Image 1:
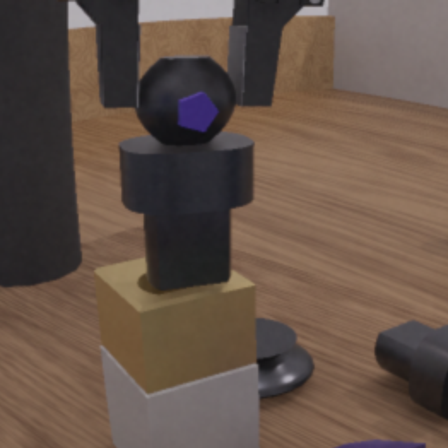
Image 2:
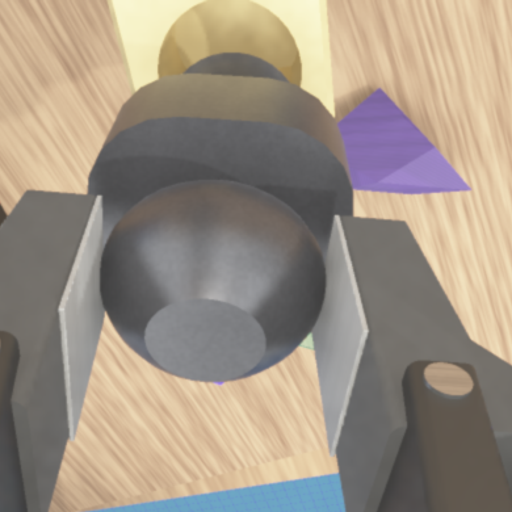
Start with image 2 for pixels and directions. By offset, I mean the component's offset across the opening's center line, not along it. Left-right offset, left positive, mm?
-3 mm
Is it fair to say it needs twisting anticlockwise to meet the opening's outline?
Yes
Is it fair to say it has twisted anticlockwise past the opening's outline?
No
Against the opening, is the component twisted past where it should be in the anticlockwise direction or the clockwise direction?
clockwise
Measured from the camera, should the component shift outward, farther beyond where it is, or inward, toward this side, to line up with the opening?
Inward
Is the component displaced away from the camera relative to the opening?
Yes
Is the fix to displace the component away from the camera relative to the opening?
No
